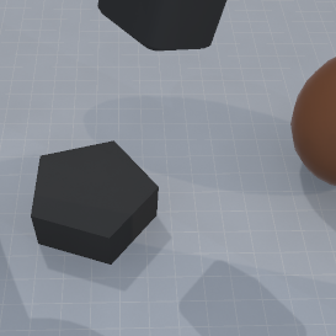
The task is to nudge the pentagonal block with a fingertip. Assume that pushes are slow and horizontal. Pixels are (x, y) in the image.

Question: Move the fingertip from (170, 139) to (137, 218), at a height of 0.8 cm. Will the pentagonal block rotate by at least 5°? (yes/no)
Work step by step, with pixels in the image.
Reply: In the image, it goes mostly down.
The center of mass is at (92, 200).
The push's line passes right of the center of mass.
Pushing down, right of the center of mass, turns it clockwise.
Answer: yes
